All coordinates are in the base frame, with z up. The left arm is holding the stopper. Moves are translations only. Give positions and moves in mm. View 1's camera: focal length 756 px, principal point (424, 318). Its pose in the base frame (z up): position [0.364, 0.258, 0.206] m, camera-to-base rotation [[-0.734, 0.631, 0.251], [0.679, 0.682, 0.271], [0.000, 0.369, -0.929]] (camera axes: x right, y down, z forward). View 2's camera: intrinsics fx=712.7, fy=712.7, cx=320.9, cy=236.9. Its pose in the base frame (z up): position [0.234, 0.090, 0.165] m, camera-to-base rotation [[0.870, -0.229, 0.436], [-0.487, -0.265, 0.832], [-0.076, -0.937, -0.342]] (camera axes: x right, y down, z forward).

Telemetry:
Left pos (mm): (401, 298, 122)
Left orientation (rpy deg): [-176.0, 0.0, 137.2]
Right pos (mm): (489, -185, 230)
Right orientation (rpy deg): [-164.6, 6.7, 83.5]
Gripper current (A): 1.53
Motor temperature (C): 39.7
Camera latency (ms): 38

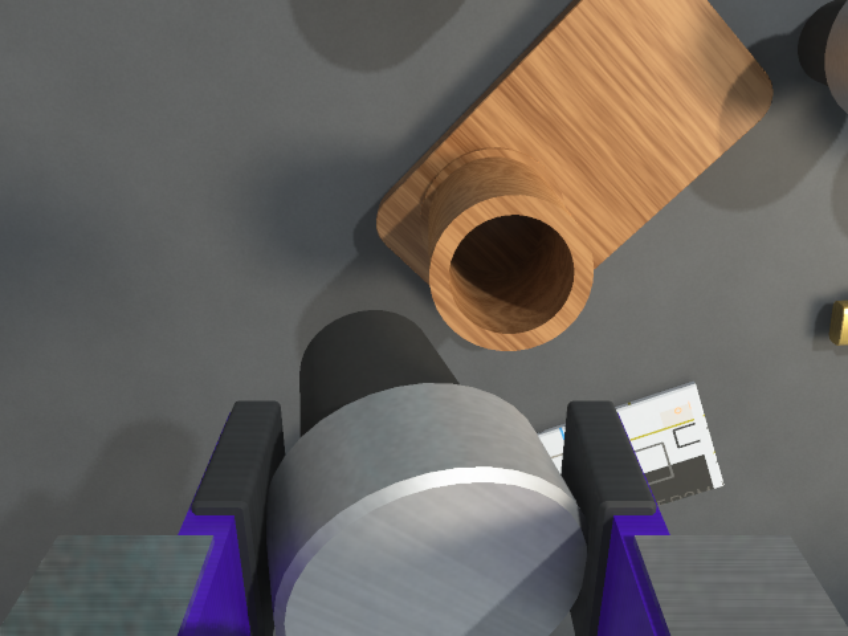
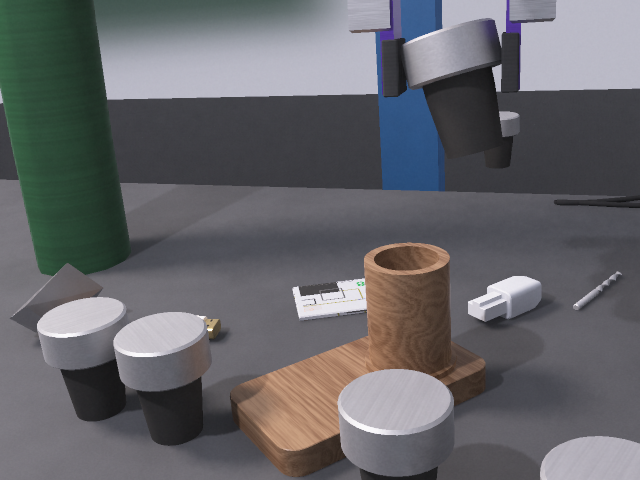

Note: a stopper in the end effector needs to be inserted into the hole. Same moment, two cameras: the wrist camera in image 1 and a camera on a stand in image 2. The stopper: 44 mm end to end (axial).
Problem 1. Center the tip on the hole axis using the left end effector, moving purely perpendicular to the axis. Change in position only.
(-20, 18, 0)
